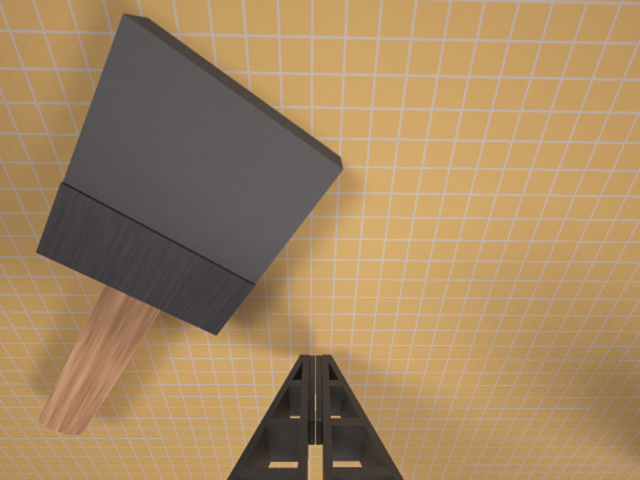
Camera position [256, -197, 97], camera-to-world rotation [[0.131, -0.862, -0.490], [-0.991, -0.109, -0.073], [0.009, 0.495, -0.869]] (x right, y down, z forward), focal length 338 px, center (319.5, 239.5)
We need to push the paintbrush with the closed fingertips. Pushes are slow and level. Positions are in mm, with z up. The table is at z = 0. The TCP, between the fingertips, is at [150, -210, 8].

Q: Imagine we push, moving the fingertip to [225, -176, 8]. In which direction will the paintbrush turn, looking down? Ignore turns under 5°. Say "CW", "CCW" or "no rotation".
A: CCW

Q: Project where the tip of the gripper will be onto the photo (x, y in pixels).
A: [224, 167]

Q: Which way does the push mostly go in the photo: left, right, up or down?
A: up

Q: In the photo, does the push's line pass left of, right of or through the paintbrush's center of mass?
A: Right of it
